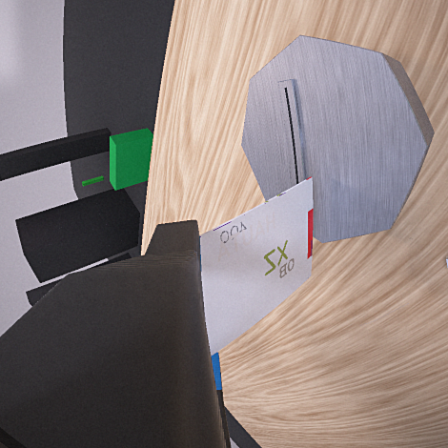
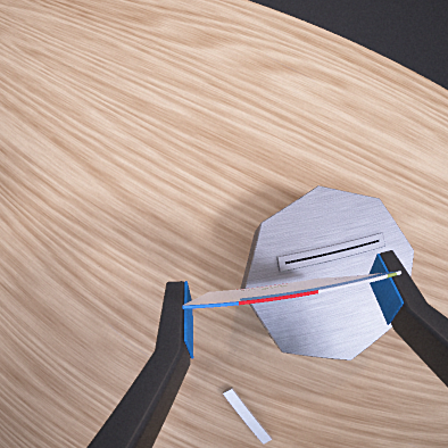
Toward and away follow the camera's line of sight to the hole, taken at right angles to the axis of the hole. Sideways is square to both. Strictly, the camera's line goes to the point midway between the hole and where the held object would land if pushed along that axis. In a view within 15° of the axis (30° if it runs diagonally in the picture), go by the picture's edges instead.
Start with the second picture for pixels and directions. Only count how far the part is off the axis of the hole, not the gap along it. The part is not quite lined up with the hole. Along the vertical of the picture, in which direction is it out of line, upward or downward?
Downward
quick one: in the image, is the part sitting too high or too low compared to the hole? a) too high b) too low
b
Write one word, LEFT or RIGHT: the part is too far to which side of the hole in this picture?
LEFT
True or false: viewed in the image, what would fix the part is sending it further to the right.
True
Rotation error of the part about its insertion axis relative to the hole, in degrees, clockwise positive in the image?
+3
